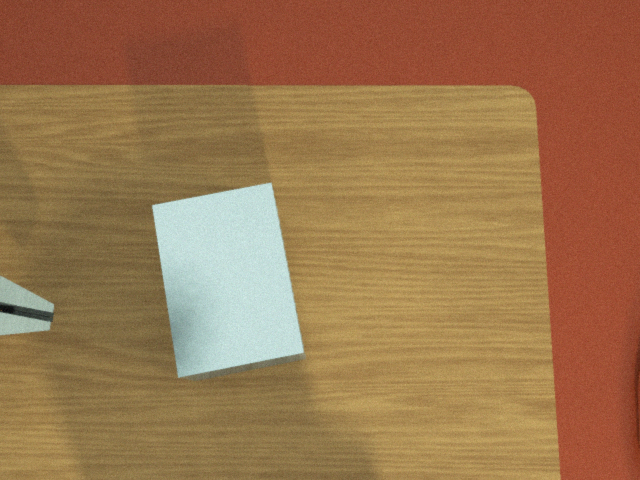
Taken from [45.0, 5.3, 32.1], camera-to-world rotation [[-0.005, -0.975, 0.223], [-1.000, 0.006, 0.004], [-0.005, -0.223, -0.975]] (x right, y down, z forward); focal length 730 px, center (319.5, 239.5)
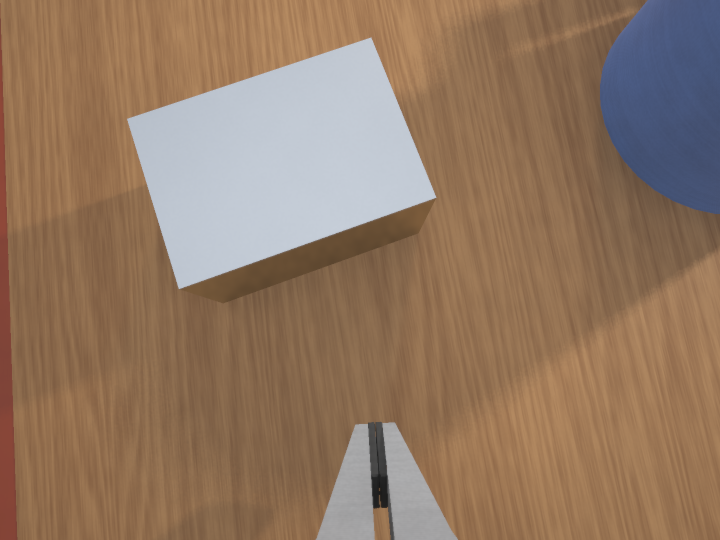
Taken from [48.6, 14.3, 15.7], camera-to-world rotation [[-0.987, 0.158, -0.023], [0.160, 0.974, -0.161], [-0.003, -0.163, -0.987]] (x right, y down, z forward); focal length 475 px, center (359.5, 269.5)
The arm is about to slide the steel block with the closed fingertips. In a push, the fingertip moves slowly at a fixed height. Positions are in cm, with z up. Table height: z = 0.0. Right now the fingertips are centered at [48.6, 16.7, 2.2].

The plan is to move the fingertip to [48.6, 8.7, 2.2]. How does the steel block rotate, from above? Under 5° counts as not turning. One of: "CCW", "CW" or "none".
CCW

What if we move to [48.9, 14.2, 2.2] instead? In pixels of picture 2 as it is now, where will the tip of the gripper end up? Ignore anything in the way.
[350, 344]
